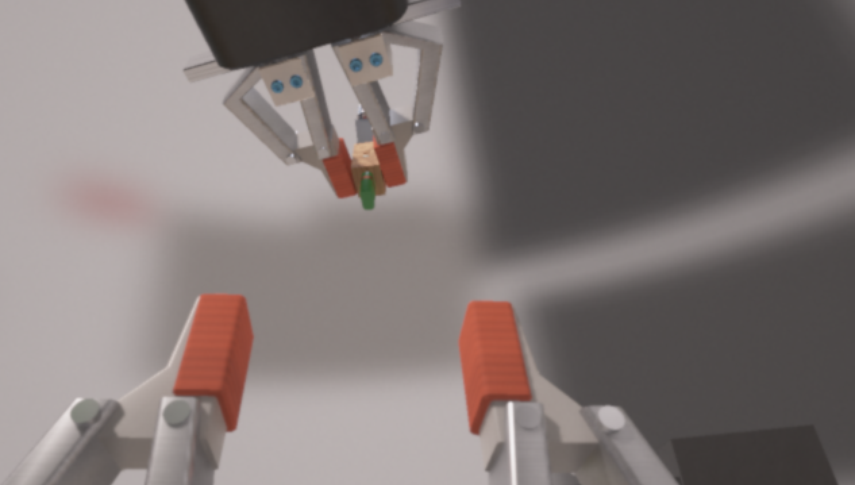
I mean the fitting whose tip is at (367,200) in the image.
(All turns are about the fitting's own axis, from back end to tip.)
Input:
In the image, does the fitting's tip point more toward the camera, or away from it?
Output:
toward

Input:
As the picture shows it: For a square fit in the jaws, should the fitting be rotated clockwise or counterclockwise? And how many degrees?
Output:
6.3° counterclockwise
